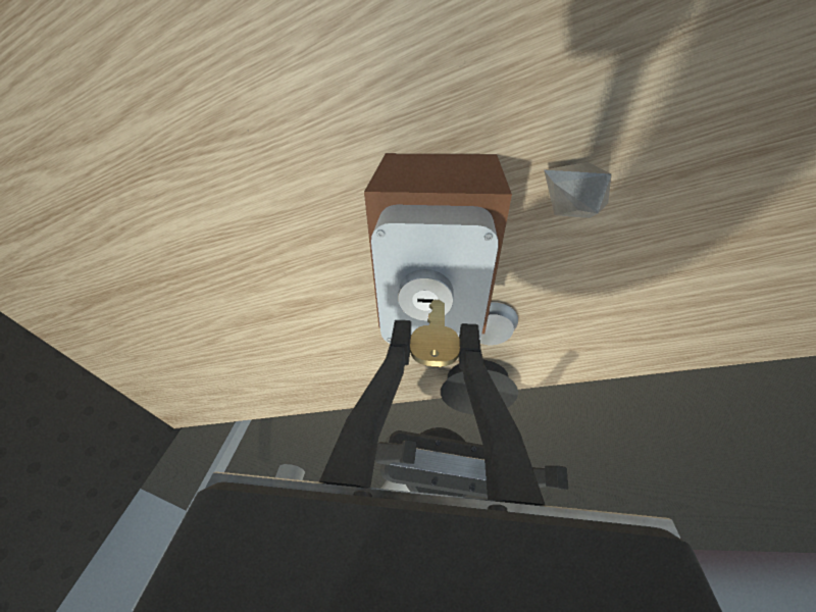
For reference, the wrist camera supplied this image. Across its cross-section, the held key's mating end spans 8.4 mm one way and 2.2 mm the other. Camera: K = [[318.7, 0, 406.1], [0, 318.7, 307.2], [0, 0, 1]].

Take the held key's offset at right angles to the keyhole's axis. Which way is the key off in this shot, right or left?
It's off to the right.
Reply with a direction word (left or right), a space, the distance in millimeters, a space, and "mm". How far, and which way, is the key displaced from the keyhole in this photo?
right 6.2 mm
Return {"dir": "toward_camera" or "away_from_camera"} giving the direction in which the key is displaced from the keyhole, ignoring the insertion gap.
{"dir": "toward_camera"}
